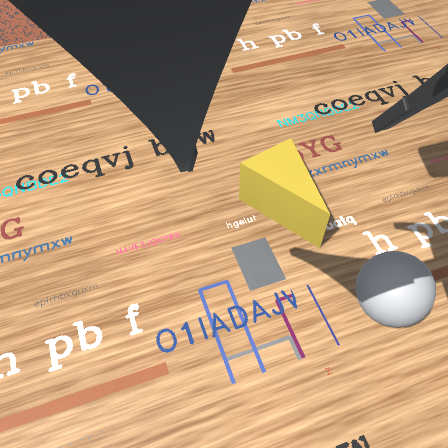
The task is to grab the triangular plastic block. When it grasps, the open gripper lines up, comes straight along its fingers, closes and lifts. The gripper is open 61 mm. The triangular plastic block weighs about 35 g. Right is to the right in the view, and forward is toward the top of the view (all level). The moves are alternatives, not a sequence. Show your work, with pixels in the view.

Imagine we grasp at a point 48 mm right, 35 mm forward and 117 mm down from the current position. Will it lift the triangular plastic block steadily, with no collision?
Open fingertips: (291, 263) and (391, 239)
Their height above the table: 15 mm
Way in: clear.
Between the pads: nothing. They close 14 mm to the side of it.
Answer: No.

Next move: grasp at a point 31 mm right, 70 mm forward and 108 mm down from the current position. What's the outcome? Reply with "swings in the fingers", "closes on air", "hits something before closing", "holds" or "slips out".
Open fingertips: (260, 204) and (356, 183)
Their height above the table: 24 mm
Way in: clear.
The fingers overlap it by 13 mm from their tips.
Width at the pads: 17 mm
Once gripped, the pads press on it about 20° from head-on.
Weight: about 35 g
Center of mass: (282, 188)
The pads can hold that.
Answer: holds

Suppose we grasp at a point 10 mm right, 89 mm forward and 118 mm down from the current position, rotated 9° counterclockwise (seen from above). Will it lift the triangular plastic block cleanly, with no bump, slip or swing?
Open fingertips: (226, 196) and (311, 165)
Their height above the table: 14 mm
Way in: clear.
The fingers overlap it by 24 mm from their tips.
Width at the pads: 34 mm
Once gripped, the pads press on it about 20° from head-on.
Weight: about 35 g
Center of mass: (282, 188)
The pads can hold that.
Answer: Yes

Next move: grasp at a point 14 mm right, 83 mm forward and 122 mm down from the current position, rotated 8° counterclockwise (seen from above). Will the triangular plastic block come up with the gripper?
Open fingertips: (233, 208) and (318, 177)
Their height above the table: 10 mm
Way in: clear.
The fingers overlap it by 29 mm from their tips.
Width at the pads: 29 mm
Once gripped, the pads press on it about 20° from head-on.
Weight: about 35 g
Center of mass: (282, 188)
The pads can hold that.
Answer: Yes

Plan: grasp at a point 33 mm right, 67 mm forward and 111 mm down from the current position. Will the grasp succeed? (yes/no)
Open fingertips: (262, 212) and (358, 191)
Their height above the table: 21 mm
Way in: clear.
The fingers overlap it by 17 mm from their tips.
Width at the pads: 15 mm
Once gripped, the pads press on it about 20° from head-on.
Weight: about 35 g
Center of mass: (282, 188)
The pads can hold that.
Answer: yes
